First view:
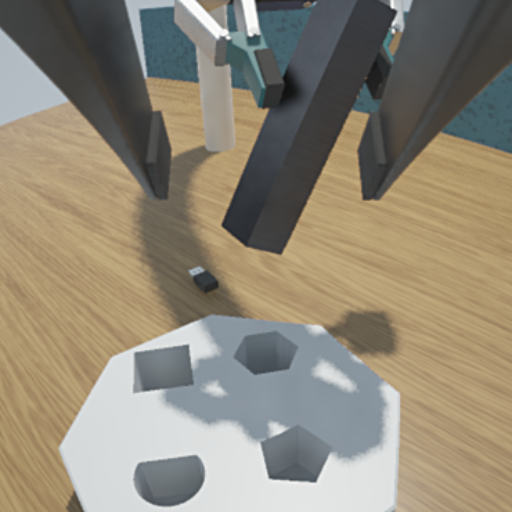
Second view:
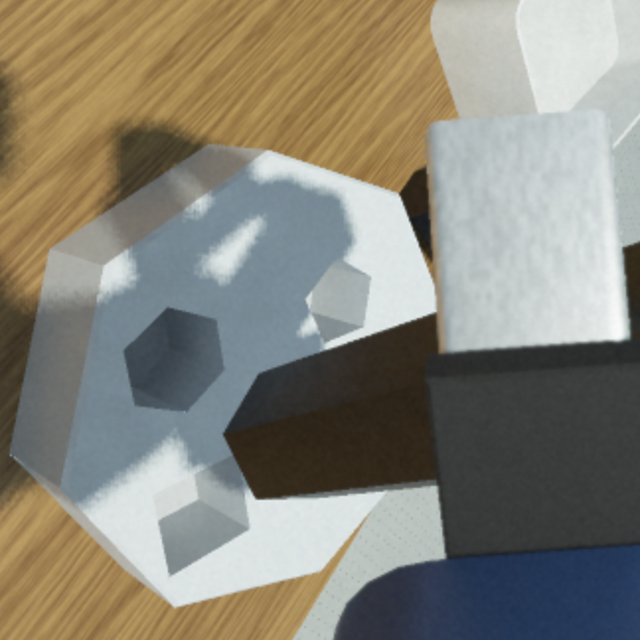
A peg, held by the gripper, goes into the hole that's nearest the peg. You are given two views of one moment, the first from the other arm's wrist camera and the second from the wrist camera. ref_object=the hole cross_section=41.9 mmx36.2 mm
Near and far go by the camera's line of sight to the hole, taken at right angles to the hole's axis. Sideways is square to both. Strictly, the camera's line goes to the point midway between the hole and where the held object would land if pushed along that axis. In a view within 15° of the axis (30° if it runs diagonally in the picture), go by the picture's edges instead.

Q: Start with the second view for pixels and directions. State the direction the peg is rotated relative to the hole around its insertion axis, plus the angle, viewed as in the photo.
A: counterclockwise, 4°

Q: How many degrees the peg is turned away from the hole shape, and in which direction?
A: 4° counterclockwise

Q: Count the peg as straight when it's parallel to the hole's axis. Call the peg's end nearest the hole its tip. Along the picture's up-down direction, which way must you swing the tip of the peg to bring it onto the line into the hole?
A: Upward

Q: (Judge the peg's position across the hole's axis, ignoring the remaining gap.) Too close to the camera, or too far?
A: Too close.

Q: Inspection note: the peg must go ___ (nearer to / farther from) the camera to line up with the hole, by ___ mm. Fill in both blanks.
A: Farther from, 8 mm

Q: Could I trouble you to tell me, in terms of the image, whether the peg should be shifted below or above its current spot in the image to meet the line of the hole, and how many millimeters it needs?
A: Above, 8 mm

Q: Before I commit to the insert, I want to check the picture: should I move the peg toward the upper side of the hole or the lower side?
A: Move it toward the upper side in the picture.

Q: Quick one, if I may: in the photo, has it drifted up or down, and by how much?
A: Down, 8 mm

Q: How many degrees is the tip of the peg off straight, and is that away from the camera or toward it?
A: 18°, away from the camera

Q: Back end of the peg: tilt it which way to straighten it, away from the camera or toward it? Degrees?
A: Away from the camera, 18°
